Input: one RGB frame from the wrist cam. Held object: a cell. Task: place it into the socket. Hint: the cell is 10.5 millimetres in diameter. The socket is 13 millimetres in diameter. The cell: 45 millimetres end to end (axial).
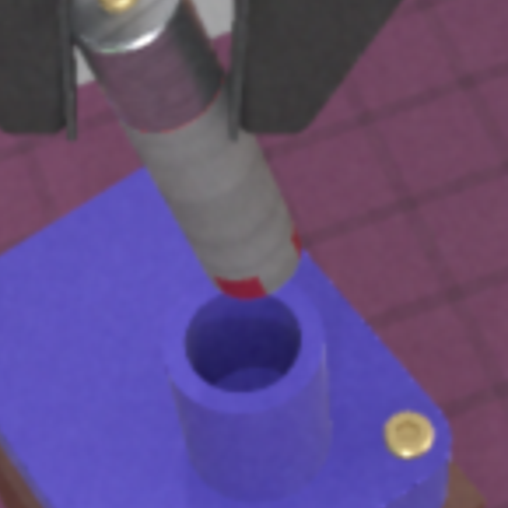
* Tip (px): (253, 256)
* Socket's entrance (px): (242, 340)
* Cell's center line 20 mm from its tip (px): (201, 153)
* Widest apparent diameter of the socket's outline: 117 px
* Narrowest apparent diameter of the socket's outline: 103 px
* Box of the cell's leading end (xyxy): [207, 215, 300, 299]
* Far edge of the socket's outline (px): (235, 290)
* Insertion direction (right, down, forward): [0.12, 0.44, 0.89]
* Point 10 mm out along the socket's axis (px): (235, 296)
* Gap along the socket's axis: 11.9 mm
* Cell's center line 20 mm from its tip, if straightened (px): (239, 148)
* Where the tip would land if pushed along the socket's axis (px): (261, 311)
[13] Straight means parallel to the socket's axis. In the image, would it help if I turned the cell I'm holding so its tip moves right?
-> No
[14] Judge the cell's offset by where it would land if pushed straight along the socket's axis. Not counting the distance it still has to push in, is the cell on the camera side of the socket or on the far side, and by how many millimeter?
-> On the far side, 3.3 mm.
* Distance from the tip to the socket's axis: 4.1 mm
